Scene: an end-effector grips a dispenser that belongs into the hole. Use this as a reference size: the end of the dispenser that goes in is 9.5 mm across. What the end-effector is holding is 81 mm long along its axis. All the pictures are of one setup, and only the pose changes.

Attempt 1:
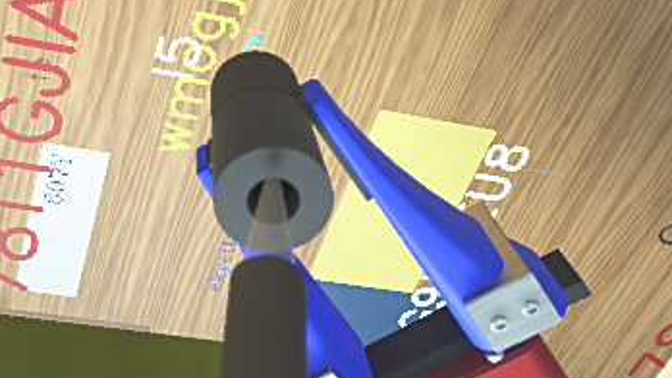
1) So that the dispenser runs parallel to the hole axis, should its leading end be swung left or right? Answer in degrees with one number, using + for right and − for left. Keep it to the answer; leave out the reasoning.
-8.0
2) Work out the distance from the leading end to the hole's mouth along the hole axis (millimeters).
1 mm

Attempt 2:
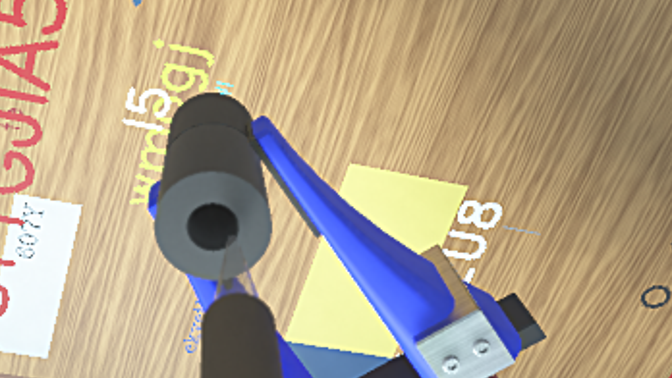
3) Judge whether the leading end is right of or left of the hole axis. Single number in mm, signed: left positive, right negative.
-4
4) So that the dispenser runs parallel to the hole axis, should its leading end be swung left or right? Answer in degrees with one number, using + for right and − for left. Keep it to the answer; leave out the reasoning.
0.0
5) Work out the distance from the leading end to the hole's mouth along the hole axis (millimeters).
0 mm

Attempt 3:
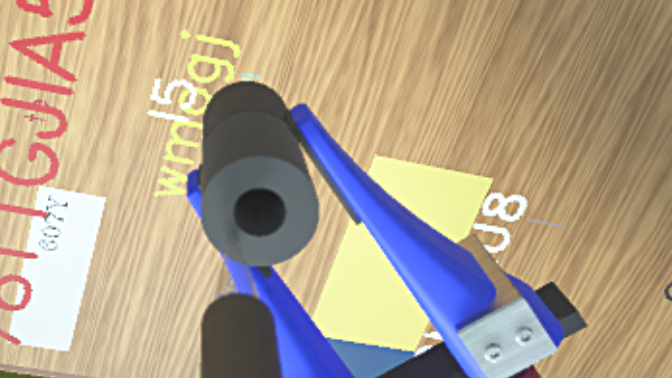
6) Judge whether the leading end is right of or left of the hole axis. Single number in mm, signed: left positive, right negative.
6
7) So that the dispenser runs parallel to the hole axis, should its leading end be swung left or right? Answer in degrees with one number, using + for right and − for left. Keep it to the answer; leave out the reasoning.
0.0
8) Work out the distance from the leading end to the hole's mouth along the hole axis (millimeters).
0 mm

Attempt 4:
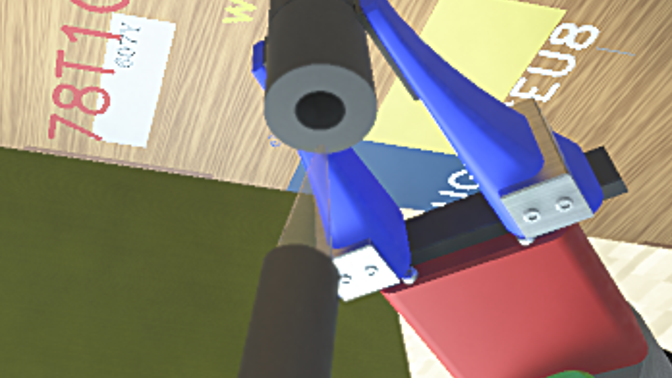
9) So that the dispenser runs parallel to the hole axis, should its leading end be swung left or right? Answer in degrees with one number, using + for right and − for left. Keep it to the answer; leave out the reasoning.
-8.0
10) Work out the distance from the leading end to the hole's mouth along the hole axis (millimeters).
19 mm

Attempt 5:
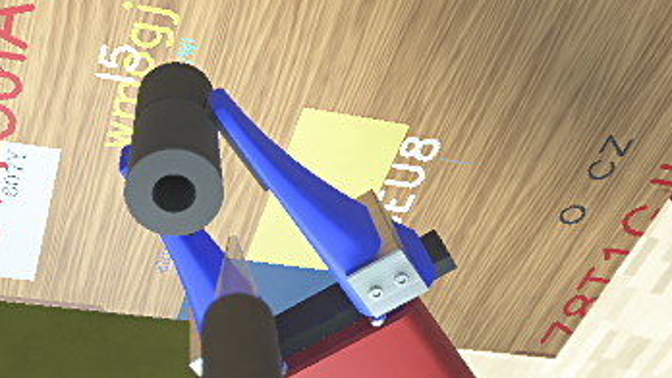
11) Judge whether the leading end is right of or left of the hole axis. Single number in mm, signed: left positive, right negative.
-12
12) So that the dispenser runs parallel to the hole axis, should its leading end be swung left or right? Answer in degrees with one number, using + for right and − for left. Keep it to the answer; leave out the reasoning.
-1.8
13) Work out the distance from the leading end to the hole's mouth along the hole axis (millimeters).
26 mm
